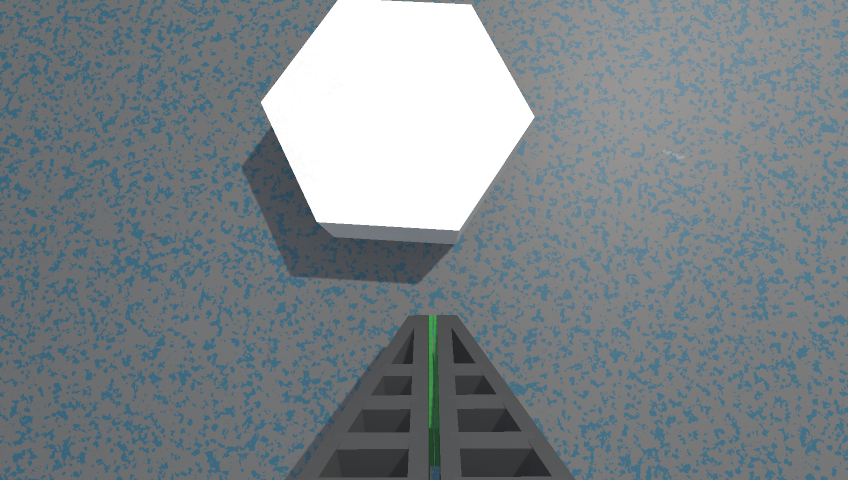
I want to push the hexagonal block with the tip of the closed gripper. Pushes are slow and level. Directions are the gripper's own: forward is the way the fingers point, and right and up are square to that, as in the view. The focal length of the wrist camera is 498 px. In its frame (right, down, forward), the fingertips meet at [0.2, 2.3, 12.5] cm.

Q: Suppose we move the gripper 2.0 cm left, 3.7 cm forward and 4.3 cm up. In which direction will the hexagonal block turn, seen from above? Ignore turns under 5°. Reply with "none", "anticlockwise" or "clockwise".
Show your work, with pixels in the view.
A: The push goes from [432, 333] to [357, 122].
In the view, it goes mostly up.
The center of mass is at [399, 126].
The push's line passes left of the center of mass.
Pushing up, left of the center of mass, turns it clockwise.
Answer: clockwise
